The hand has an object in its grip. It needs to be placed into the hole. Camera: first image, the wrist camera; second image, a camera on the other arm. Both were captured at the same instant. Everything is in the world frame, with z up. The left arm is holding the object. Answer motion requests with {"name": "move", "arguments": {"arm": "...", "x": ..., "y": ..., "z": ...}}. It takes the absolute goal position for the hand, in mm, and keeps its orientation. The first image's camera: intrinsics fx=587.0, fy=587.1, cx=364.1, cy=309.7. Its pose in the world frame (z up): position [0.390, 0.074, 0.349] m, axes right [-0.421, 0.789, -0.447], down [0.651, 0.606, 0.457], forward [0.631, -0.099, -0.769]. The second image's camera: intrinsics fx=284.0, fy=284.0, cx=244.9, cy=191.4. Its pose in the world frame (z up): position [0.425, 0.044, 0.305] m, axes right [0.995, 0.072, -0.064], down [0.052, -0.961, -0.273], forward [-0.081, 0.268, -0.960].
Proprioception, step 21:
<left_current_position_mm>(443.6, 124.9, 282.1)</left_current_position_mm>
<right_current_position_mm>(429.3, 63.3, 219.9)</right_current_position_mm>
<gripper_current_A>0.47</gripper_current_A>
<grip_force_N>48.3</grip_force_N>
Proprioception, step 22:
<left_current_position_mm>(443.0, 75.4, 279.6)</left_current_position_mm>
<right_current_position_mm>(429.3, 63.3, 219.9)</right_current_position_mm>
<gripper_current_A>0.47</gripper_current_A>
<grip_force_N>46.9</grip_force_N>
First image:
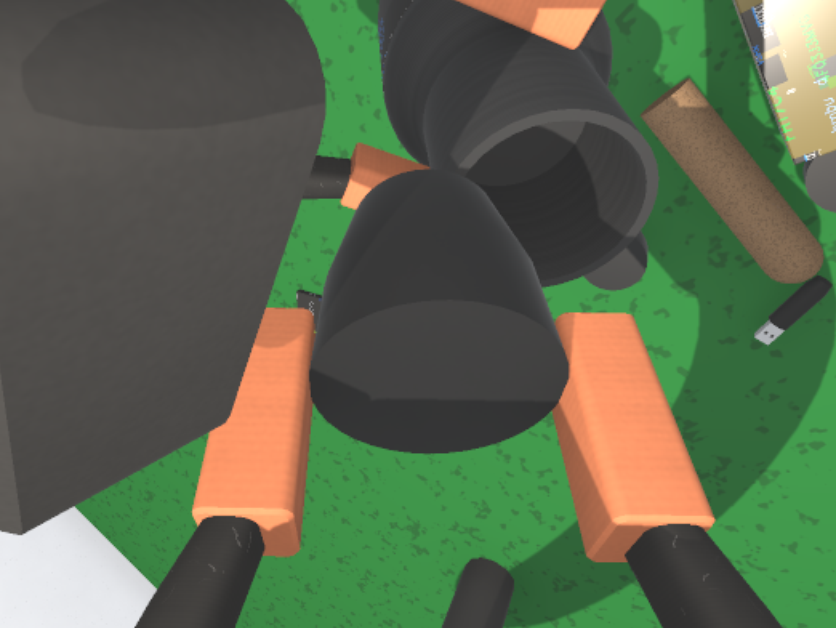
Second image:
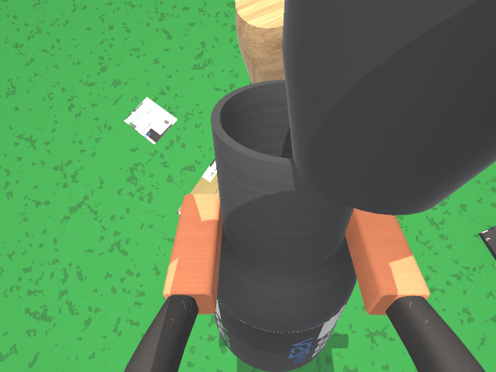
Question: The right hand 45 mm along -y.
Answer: {"name": "move", "arguments": {"arm": "right", "x": 429.3, "y": 18.3, "z": 219.9}}
